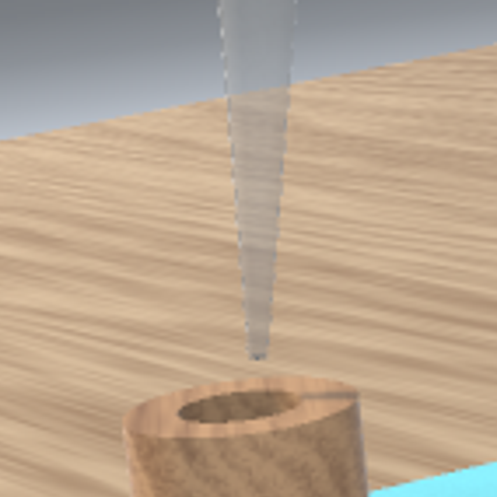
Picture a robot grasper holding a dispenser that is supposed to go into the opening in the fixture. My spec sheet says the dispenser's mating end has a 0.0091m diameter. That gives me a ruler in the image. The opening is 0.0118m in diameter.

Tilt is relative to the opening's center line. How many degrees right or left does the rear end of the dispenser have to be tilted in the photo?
6° left.

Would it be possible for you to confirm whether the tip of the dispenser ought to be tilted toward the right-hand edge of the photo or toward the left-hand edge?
It ought to be tilted toward the right-hand edge.

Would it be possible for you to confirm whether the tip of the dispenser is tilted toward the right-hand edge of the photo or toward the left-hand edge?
It is tilted toward the left-hand edge.

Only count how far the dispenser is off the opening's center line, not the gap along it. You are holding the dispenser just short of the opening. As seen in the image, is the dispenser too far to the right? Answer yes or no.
Yes

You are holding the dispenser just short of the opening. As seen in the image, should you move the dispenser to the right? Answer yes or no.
No

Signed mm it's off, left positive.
-2.2 mm

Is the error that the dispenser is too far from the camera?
Yes

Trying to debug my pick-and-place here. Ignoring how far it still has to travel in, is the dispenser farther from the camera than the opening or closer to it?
Farther
